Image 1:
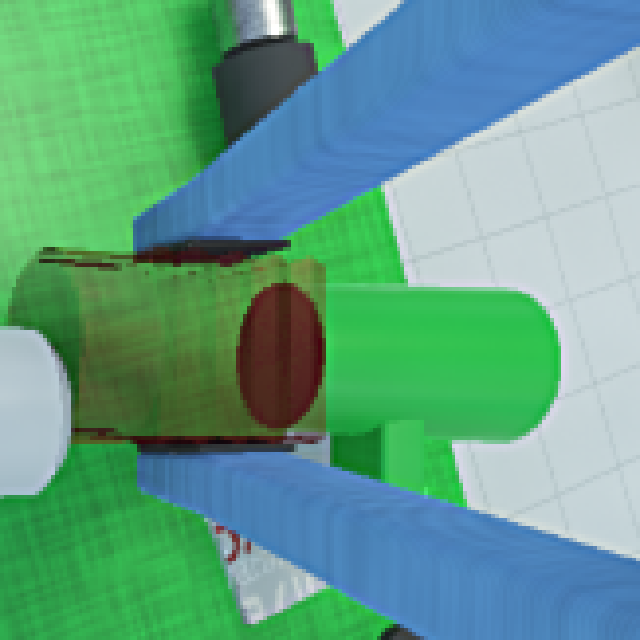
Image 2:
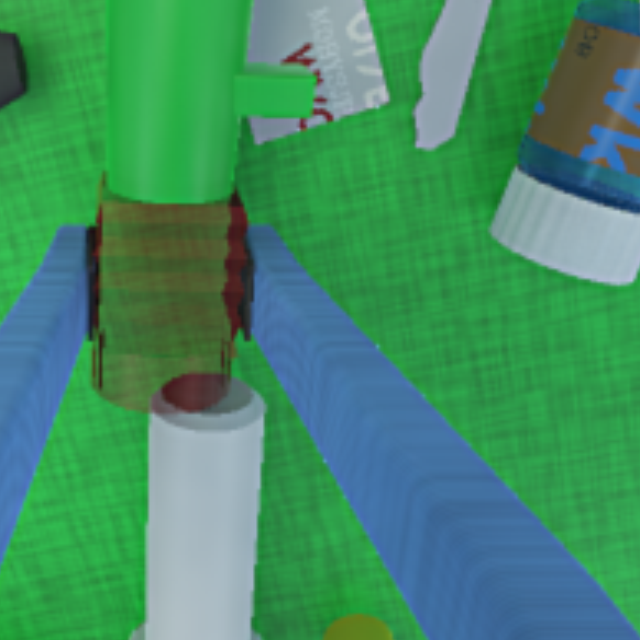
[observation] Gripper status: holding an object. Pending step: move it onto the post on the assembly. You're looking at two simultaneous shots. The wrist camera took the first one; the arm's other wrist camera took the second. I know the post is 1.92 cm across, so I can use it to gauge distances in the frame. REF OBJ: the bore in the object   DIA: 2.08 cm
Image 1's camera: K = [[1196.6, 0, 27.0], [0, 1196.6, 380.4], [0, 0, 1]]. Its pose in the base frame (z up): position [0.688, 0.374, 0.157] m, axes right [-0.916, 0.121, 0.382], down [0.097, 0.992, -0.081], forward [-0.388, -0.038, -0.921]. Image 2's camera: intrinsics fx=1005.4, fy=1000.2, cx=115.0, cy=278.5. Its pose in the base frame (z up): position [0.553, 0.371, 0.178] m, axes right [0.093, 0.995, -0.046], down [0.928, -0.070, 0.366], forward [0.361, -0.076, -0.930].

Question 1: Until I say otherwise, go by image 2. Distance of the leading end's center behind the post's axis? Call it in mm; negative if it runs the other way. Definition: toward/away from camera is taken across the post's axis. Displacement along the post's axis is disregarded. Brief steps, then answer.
Image 2: leading end at (160,383), post at (207,392)
Image 1: leading end at (41,345), post at (44,411)
Let g be the gap along the axis, d the offset away from image 2's camera, and s the offset to the right in image 2
s ≈ -8.0 mm
In image 2 it looks 1.1 mm out along the axis: 0.88 g + 0.47 d + 0.01 s = 1.1
In image 1 it looks -0.3 mm out along the axis: 0.92 g - 0.39 d + 0.03 s = -0.3
Solving: g = 0.6 mm, d = 1.5 mm
=> 1.5
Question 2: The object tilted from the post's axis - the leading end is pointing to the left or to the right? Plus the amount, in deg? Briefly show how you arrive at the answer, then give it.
Leading end at (160,383)
50 mm back along its center line: (175,86)
If it were straight, that would be at (166,87)
The difference has a component of 8.6 px to the right
At about 6.64 px/mm, that's 8.6 / 6.64 = 1.3 mm
Its rear end leans asin(1.3 / 50) = 1° that way, so its leading end points to the left
=> 1° left
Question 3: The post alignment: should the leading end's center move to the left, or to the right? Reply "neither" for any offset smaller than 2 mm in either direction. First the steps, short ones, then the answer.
Leading end at (160,383), post at (207,392)
Gap along the axis ≈ 0.6 mm
Pushed straight on, it lands at (159,386)
Its miss has a component of 47.7 px to the left
Scale that way ≈ 5.98 px/mm
Offset = 47.7 / 5.98 = 8.0 mm
=> Right
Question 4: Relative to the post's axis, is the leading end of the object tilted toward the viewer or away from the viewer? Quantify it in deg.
2° toward
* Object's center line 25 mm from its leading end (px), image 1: (218,353)
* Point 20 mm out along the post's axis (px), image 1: (193,409)
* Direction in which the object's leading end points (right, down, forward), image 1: [-0.91, -0.03, -0.41]
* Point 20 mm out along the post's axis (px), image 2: (212,281)
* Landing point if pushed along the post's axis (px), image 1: (36,345)
